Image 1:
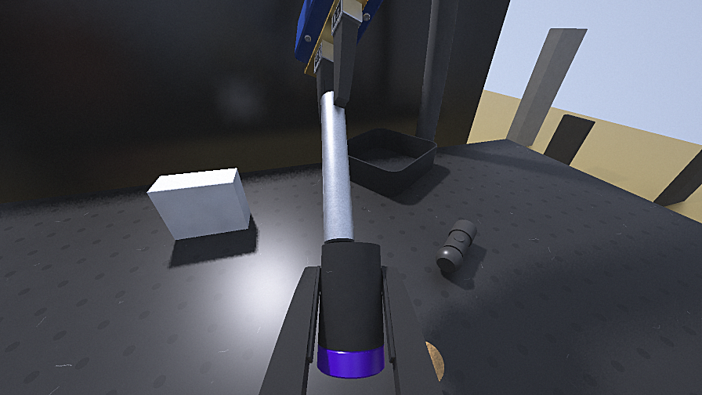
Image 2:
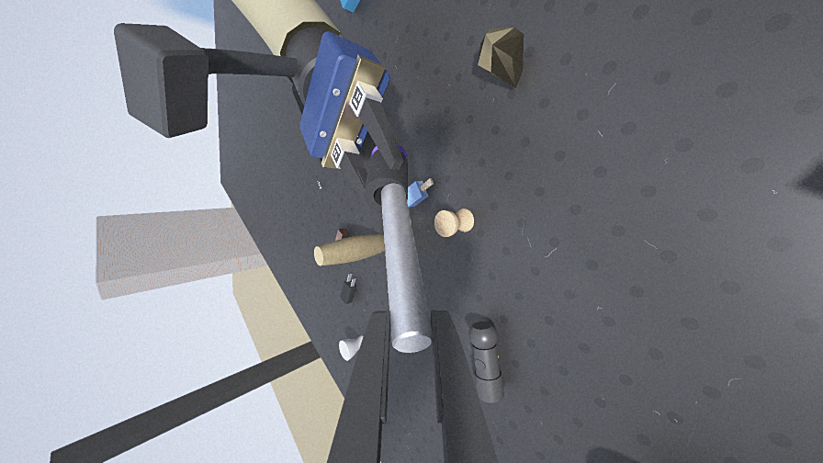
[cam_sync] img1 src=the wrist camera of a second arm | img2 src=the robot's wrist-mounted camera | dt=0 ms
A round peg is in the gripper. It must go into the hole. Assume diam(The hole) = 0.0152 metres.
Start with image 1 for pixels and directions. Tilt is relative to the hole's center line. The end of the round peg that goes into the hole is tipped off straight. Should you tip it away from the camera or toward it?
away

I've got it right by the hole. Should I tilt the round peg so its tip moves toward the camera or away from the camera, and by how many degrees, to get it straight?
Tip away from the camera, 5°

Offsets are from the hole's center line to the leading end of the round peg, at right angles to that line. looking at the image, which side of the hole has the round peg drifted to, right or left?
left

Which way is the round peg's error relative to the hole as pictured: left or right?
Left

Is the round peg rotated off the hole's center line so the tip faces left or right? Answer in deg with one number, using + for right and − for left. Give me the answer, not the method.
4

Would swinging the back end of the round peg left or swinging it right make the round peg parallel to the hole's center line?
right

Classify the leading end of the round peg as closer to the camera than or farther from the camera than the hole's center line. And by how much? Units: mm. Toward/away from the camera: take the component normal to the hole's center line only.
farther, 2.4 mm

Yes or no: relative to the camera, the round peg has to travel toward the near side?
Yes
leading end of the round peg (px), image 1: (339, 243)
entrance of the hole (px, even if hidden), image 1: (351, 246)
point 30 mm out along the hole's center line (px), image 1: (351, 186)
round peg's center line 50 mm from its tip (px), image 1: (335, 155)
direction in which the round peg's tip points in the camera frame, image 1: [0.07, 0.91, -0.41]
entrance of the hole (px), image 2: (385, 196)
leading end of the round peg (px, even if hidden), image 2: (393, 193)
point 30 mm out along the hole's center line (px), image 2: (382, 230)
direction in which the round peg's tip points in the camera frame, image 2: [-0.12, -0.67, 0.73]
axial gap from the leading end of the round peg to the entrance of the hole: 1.4 mm
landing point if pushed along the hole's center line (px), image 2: (393, 191)
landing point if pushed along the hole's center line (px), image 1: (339, 246)

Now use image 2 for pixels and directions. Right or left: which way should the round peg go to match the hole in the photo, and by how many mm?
Left, 4.1 mm

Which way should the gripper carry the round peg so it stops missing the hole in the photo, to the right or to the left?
It should carry it to the left.
